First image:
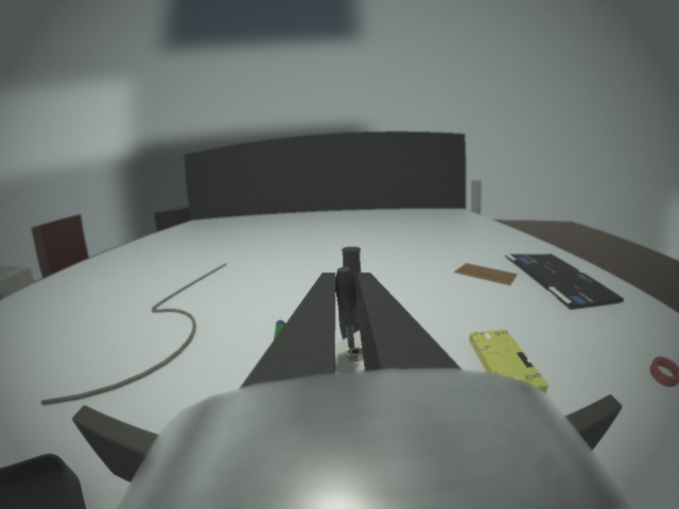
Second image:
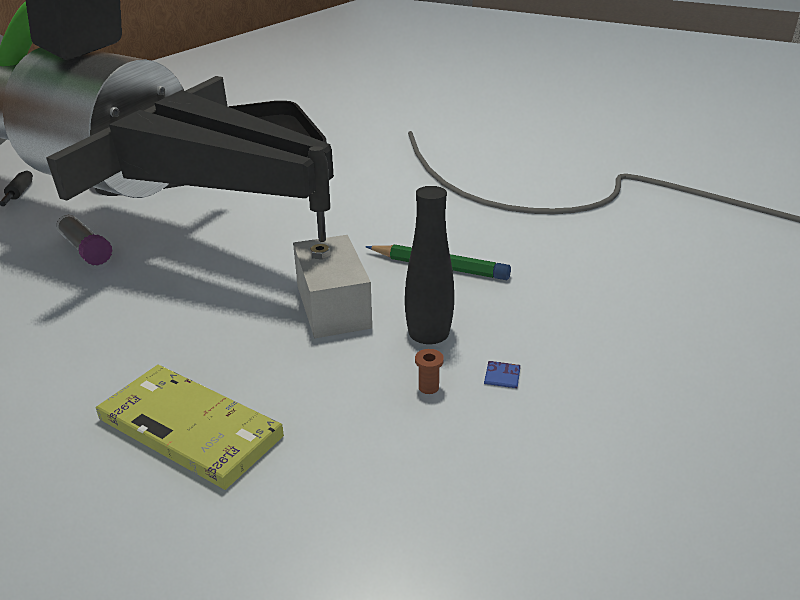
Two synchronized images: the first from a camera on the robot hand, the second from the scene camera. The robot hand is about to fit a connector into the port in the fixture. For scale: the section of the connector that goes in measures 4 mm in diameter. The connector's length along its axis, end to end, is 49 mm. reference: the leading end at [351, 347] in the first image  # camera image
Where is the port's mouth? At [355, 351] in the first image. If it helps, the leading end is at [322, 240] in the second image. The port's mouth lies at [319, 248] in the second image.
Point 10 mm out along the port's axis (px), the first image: [355, 337]
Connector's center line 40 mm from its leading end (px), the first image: [345, 284]
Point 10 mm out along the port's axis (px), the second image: [318, 230]
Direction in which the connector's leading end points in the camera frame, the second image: [0.01, 0.87, 0.50]
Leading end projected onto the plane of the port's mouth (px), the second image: [322, 246]
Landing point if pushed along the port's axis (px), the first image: [351, 351]

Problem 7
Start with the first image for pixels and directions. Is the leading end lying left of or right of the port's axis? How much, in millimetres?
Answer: Left, 2.2 mm

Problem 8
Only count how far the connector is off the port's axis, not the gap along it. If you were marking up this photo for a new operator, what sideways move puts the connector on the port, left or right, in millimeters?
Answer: Right, 2.2 mm

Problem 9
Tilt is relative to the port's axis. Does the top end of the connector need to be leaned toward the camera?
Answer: No

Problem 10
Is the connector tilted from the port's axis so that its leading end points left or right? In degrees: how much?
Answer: Right, 3°
